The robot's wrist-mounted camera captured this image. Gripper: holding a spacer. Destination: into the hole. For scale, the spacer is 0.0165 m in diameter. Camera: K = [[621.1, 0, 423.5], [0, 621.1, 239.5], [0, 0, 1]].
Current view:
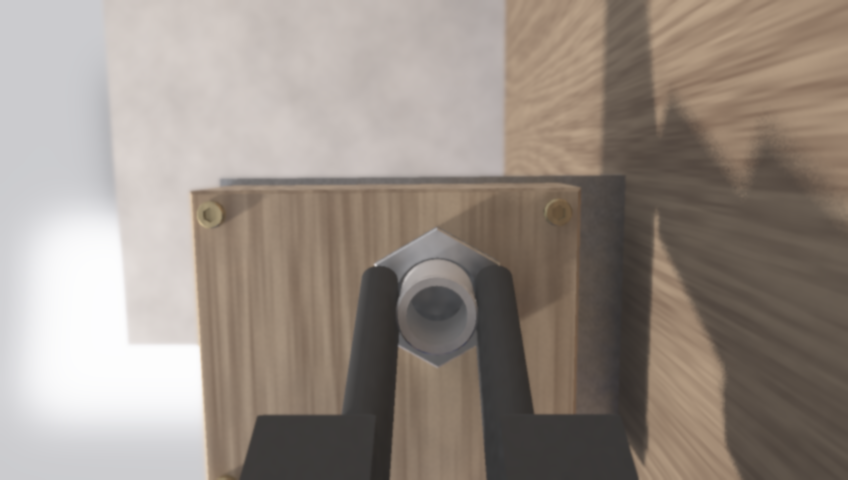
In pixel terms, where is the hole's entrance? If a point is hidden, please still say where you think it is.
(437,299)

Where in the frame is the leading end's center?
(437,295)

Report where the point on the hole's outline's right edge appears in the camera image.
(479,299)

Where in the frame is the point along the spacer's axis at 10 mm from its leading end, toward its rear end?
(437,305)

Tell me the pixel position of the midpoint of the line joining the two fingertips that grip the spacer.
(436,294)

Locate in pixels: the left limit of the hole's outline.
(395,299)

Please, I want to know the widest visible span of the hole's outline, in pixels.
84

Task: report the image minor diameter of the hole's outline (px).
82

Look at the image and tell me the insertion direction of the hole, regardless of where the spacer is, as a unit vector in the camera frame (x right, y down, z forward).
[0.02, -0.13, 0.99]

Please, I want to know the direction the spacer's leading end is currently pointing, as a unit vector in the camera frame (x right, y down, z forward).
[0.02, -0.13, 0.99]

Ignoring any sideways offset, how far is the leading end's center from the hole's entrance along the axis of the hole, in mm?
Unclear when looking along the axis: about 0 to 13 mm. A side view would help.

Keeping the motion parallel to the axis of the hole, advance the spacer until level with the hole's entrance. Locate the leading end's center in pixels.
(437,295)

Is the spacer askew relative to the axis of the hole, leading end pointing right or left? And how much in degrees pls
0 deg

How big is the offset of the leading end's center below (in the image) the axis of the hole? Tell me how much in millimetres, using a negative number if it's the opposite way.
-1.0

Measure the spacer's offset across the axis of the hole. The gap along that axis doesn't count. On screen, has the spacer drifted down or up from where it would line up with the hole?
Up

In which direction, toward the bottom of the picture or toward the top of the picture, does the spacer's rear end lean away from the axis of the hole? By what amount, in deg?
0 deg
